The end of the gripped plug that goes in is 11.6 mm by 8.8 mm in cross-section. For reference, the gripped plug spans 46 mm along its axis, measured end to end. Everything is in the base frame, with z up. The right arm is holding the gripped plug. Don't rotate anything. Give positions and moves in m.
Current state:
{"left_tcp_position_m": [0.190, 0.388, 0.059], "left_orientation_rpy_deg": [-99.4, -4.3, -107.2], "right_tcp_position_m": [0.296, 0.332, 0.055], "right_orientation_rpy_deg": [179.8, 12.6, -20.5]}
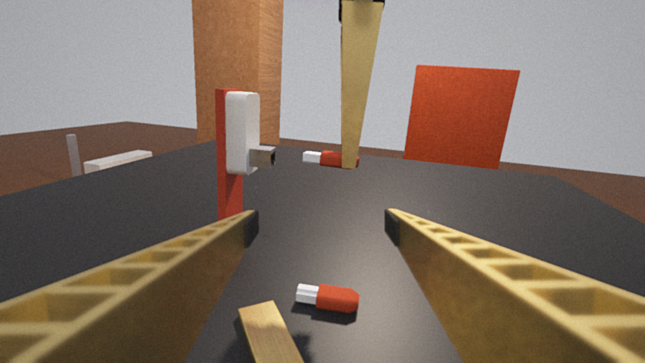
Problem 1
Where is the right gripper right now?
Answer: [0.296, 0.332, 0.055]
